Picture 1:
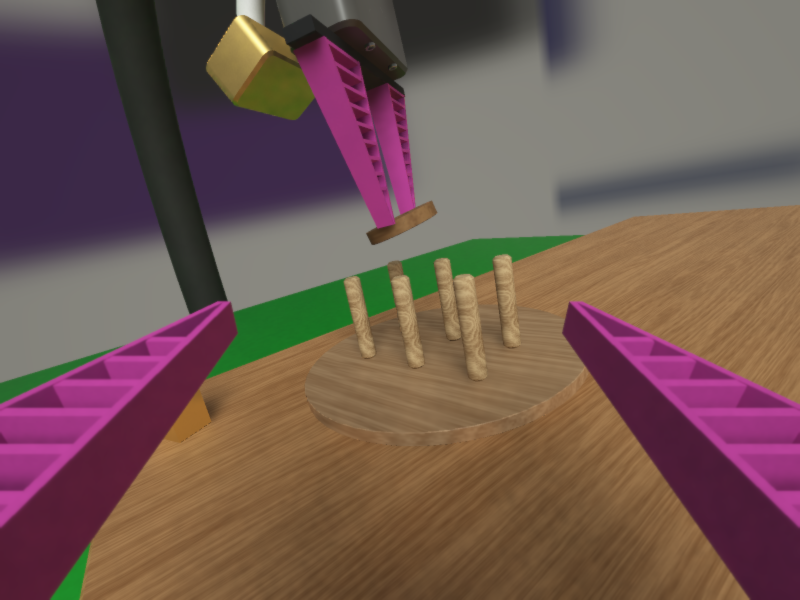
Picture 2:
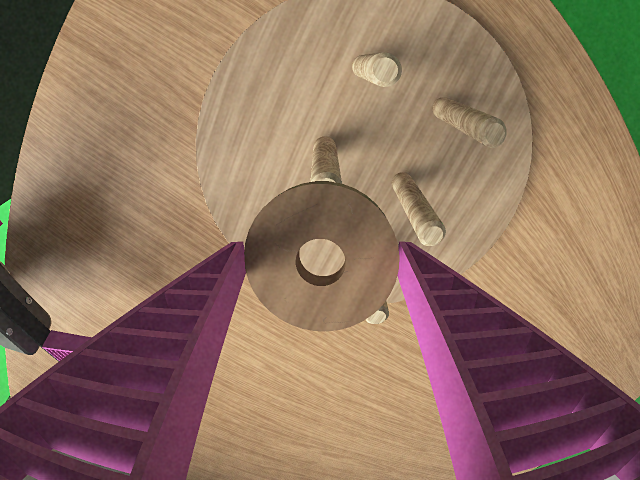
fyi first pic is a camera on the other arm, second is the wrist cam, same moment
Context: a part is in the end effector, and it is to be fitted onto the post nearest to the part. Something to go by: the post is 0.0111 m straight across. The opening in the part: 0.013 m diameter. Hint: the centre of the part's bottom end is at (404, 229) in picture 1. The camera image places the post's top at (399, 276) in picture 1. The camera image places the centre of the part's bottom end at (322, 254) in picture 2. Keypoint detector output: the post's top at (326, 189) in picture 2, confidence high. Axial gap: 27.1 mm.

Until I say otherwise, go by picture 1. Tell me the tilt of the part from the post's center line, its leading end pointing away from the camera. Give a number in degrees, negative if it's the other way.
0

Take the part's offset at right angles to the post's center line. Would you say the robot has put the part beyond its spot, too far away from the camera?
No

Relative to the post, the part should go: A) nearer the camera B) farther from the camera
B

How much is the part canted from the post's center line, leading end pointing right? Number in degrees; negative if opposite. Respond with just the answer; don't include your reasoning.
15

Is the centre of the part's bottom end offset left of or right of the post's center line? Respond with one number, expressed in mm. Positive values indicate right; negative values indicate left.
7.9

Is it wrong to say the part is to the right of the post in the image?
No
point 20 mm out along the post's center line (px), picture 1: (392, 243)
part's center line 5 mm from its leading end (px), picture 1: (400, 220)
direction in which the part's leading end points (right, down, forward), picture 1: [0.44, 0.87, 0.23]
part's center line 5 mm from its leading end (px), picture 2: (321, 260)
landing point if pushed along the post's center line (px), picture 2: (322, 212)
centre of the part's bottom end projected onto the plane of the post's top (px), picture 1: (413, 275)

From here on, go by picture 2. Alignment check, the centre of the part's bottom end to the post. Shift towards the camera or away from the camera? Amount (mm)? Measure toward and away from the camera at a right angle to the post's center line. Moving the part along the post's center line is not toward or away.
8.8 mm towards

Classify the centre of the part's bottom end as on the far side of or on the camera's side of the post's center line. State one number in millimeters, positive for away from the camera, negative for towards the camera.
8.8

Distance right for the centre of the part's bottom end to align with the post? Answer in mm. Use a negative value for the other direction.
1.6

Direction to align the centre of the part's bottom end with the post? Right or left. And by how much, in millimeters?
1.6 mm right
